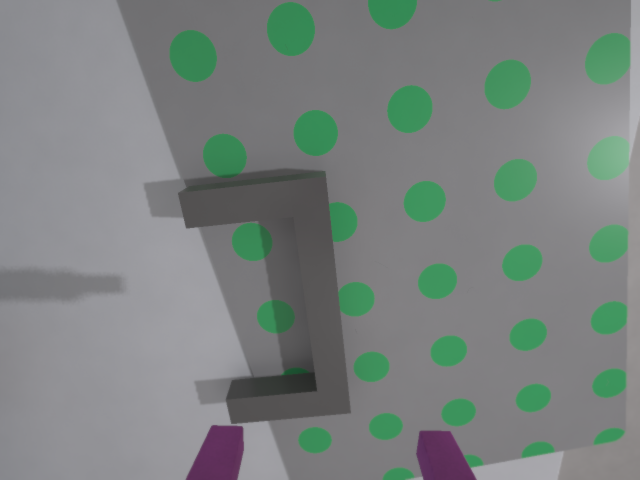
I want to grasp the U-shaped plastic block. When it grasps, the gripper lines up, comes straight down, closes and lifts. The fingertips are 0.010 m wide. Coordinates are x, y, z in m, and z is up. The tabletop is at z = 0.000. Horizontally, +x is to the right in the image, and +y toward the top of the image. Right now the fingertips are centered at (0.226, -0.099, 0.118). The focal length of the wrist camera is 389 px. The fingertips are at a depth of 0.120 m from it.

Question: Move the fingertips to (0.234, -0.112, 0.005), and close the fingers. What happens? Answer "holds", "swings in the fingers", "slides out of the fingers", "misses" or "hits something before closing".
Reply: holds

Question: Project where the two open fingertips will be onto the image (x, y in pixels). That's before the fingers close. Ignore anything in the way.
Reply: (292, 302) and (383, 305)
